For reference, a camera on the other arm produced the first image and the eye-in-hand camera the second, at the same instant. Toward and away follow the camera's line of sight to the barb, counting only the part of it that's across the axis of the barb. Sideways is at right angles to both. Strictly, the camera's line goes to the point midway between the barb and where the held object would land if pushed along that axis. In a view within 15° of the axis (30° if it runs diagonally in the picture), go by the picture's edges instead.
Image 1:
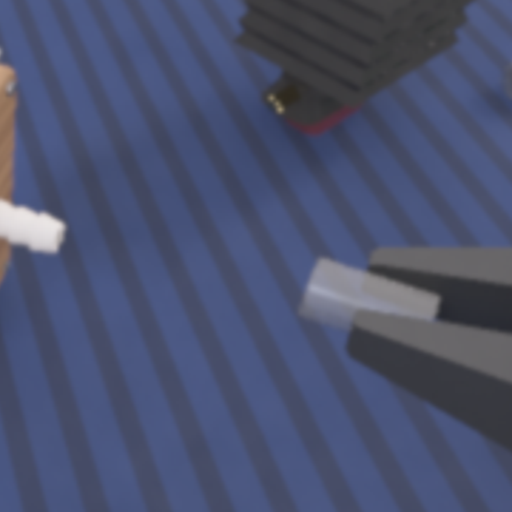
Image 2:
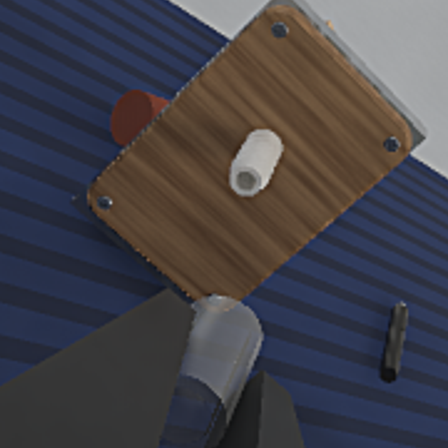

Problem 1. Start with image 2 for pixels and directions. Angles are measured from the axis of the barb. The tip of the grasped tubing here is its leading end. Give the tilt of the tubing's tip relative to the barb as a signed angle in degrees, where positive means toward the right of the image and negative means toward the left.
+3°

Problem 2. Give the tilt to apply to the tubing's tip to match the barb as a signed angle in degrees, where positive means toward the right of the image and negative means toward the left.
-3°

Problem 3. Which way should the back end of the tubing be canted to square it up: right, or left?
It should be canted right.

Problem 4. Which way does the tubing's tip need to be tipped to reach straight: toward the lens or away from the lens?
Toward the lens, by 2°.

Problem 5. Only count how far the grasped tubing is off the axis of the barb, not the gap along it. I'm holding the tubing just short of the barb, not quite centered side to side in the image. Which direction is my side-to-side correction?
Leftward.

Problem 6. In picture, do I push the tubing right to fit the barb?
No
